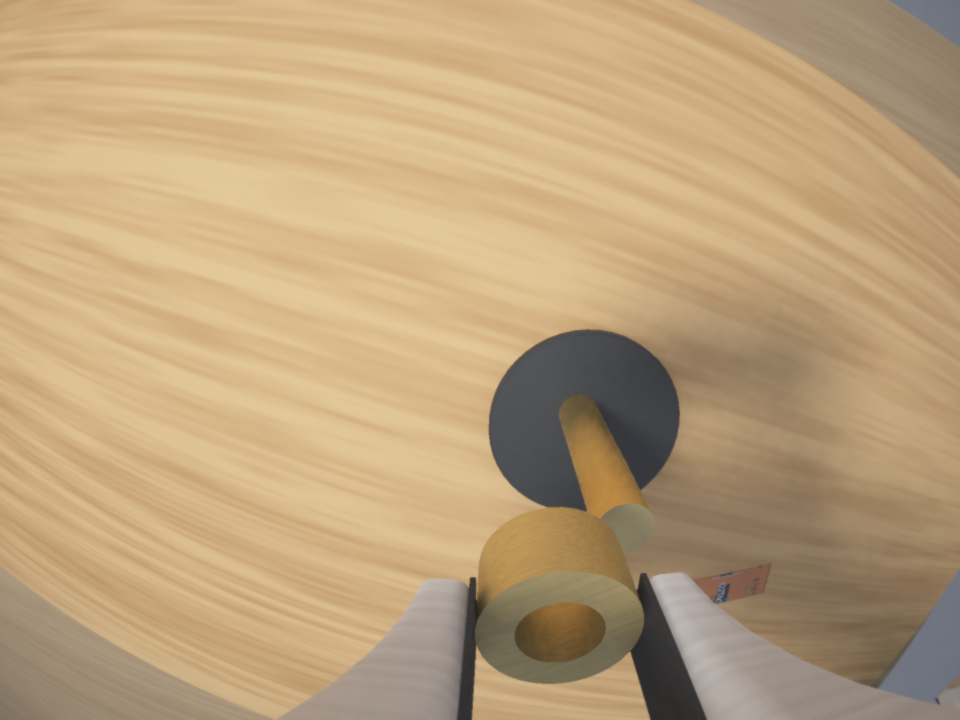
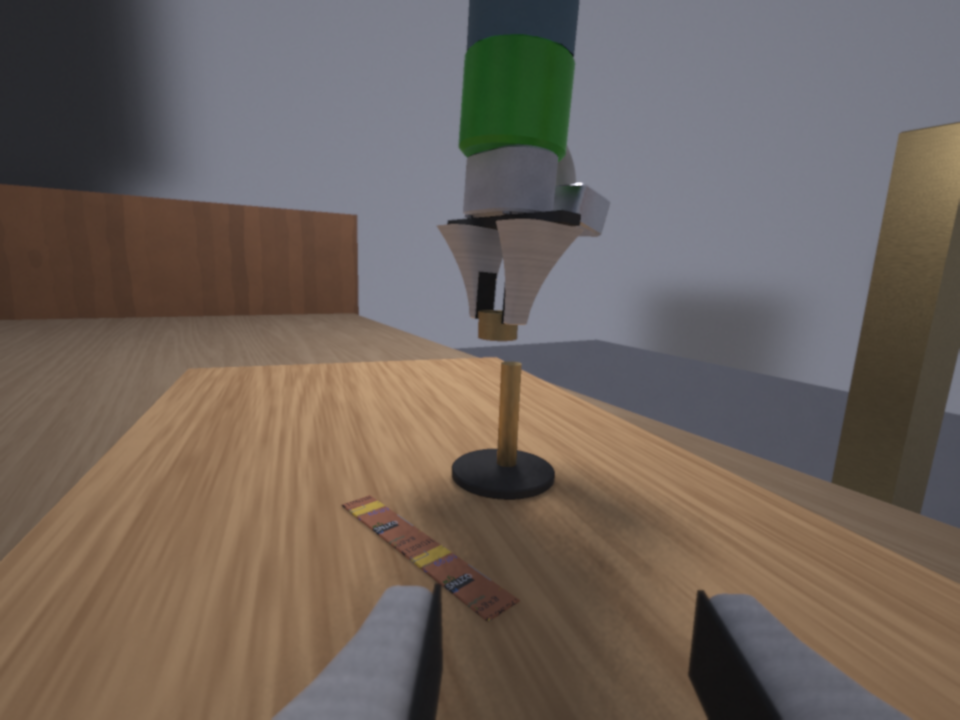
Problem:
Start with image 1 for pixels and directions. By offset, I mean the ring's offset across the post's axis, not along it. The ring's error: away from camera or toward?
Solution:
Toward the camera.
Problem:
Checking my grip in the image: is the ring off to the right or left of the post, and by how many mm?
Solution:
Left, 14 mm
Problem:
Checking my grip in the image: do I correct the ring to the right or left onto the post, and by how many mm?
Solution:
Right, 14 mm
